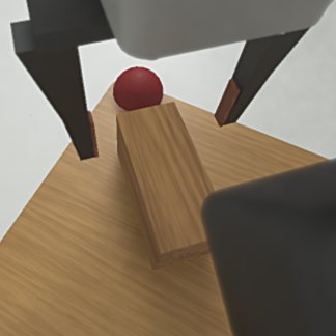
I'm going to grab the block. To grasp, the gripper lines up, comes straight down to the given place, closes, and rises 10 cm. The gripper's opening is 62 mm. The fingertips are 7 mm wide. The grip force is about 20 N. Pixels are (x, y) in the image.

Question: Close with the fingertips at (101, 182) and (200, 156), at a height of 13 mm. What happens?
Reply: It's held firmly, and lifts cleanly.
